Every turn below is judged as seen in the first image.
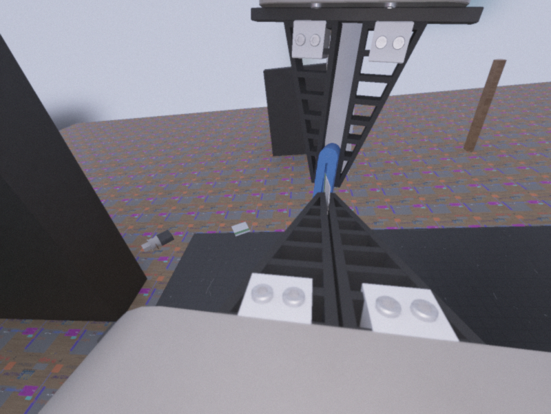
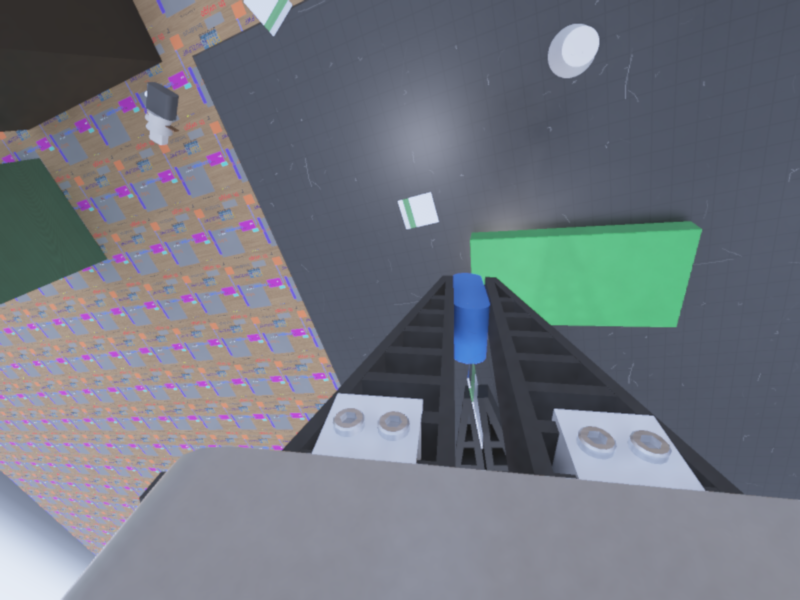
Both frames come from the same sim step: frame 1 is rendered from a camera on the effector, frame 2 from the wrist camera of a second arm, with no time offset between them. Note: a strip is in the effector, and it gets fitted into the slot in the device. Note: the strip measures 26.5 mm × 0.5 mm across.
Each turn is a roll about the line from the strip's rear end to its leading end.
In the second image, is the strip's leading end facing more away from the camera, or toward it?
Toward
